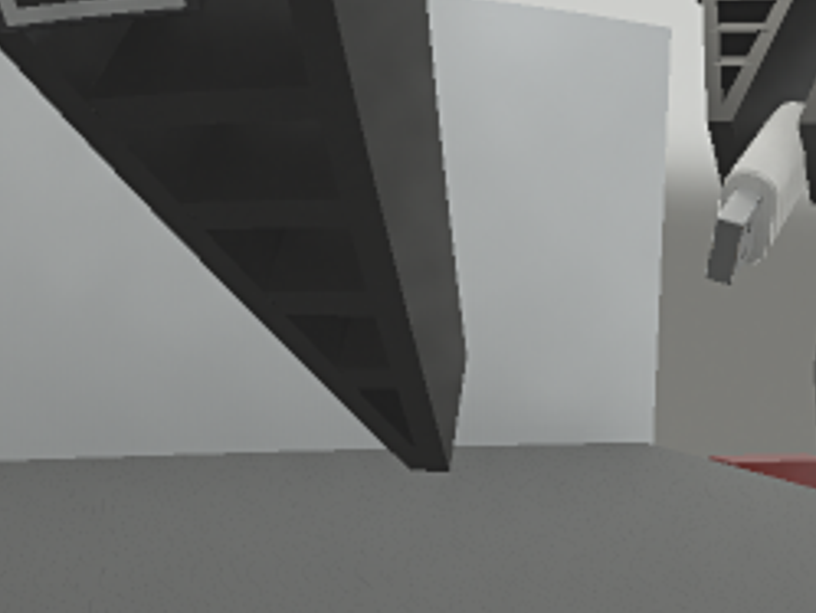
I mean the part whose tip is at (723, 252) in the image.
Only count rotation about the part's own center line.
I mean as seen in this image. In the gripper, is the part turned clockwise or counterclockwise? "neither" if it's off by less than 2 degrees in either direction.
Clockwise
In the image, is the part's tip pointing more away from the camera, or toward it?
Toward
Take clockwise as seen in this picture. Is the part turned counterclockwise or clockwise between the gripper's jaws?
Clockwise
